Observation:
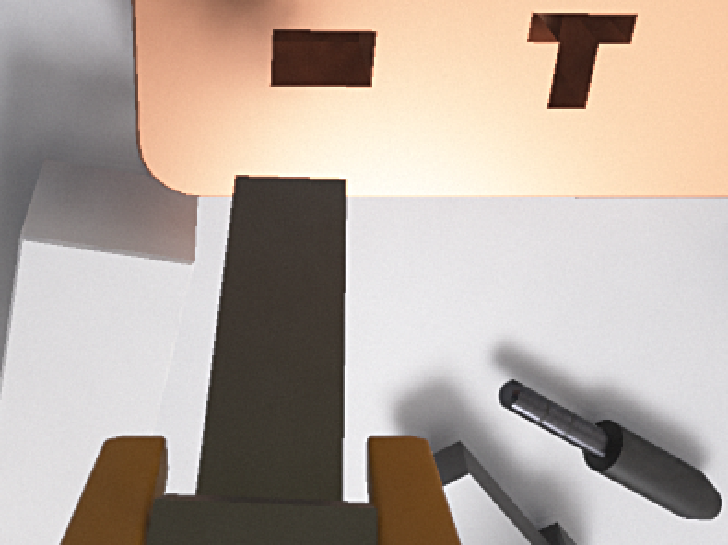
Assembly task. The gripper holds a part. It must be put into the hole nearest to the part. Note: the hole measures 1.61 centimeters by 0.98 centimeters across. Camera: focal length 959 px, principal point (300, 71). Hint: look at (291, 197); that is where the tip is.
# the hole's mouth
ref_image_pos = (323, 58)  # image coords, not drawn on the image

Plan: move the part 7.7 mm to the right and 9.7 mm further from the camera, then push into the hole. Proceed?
No. That move goes the wrong way. Tilt the part's tail end 8° to the right and 15° nearer to the camera, pivoting on its tip. Turn it 3° clockwise, as seen from its tail end. Shift the part 7.7 mm to the right and 9.7 mm nearer to the camera. Then guide it straight in.
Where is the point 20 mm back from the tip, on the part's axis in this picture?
(283, 323)
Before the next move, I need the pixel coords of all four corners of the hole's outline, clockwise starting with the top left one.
(272, 29), (377, 30), (371, 87), (270, 86)
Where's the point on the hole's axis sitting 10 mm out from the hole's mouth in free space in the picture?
(329, 88)
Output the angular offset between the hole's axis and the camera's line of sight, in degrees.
27°
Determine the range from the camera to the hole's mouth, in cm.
14.9 cm
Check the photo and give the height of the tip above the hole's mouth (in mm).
22.1 mm
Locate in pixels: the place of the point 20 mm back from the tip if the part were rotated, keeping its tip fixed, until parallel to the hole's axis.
(301, 291)
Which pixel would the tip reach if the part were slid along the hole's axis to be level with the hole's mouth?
(283, 119)
